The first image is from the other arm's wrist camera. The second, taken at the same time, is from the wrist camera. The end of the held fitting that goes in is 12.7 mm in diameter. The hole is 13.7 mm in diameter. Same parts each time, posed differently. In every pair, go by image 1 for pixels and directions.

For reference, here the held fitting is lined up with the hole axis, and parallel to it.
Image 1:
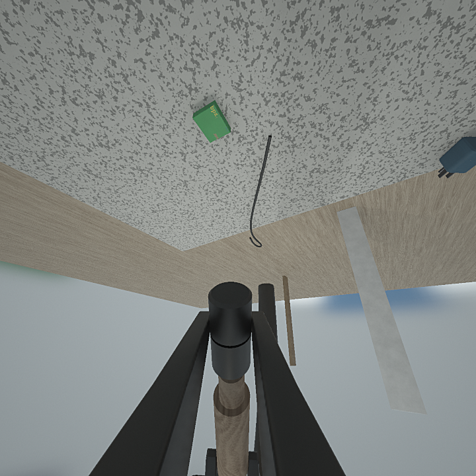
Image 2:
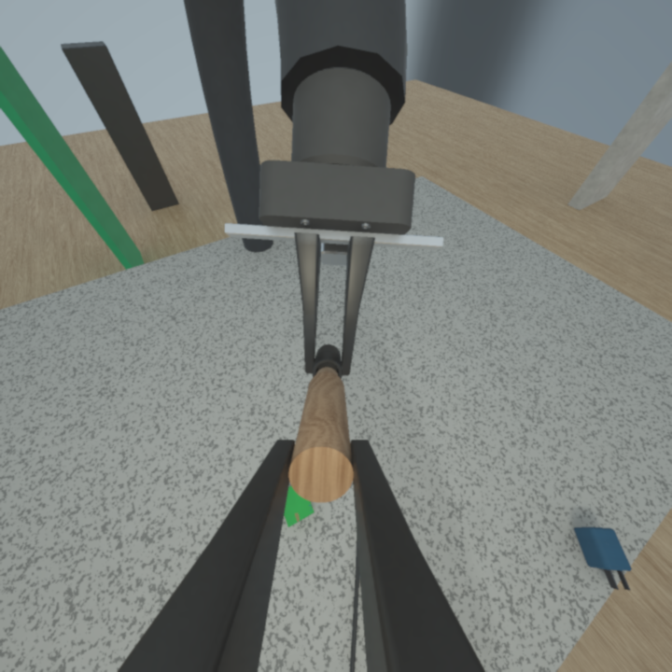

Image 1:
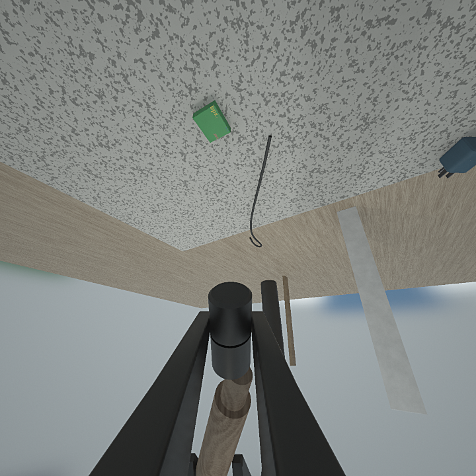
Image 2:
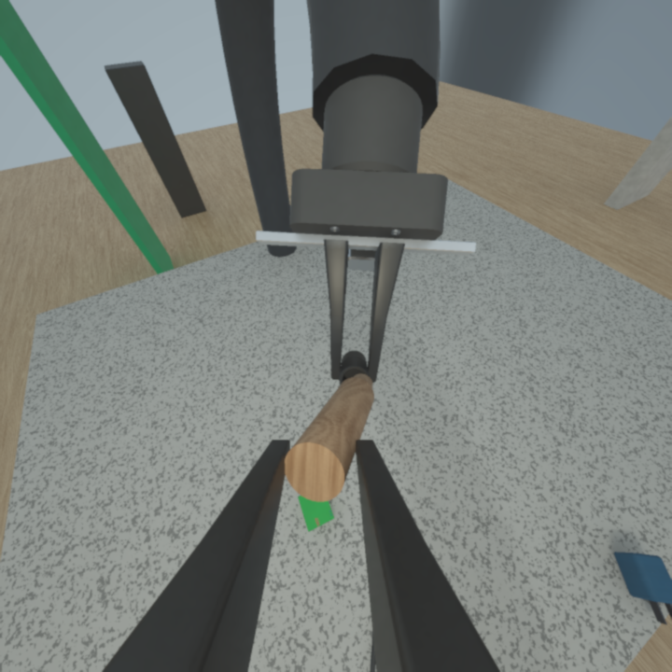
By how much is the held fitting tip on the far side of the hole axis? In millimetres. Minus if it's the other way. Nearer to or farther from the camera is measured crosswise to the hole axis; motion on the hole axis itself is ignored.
-0.6

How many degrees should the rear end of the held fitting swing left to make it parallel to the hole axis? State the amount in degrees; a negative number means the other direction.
-12

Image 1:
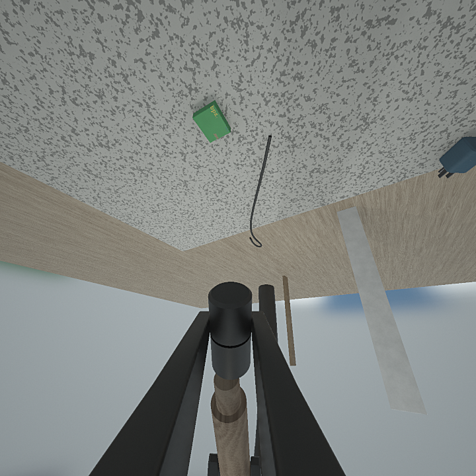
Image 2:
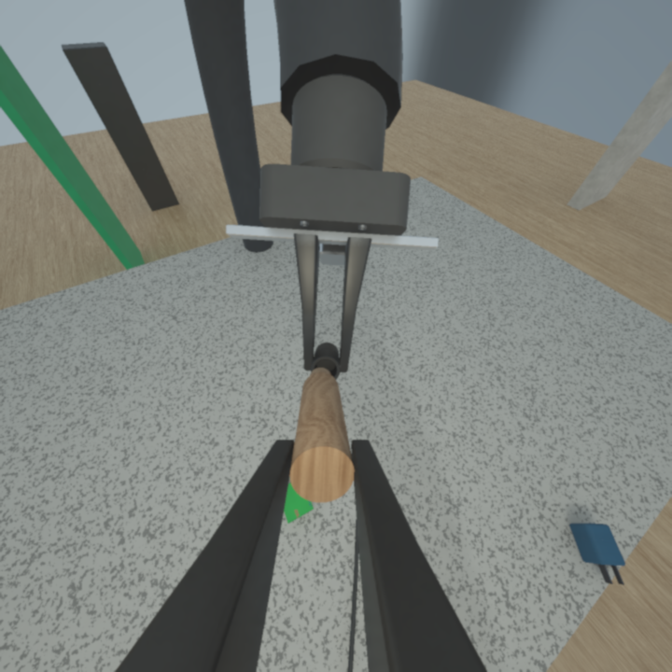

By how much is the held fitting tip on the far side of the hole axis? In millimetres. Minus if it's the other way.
0.7

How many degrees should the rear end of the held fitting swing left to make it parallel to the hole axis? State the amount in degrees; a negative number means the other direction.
3

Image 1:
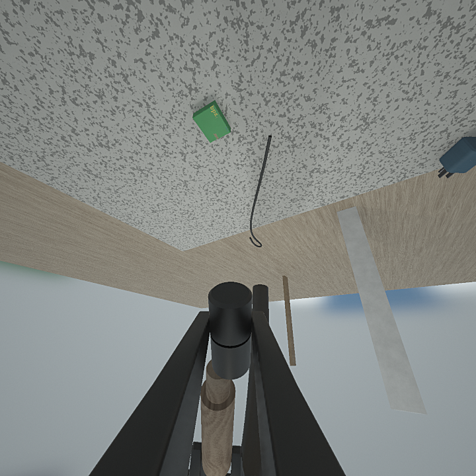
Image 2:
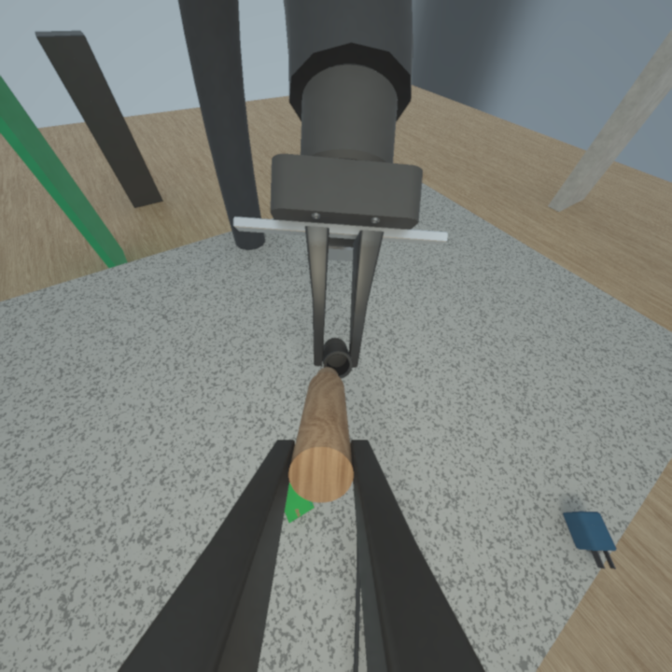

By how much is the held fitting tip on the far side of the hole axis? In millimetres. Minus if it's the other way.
4.9

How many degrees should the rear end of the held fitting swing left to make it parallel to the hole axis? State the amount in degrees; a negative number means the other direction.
-3
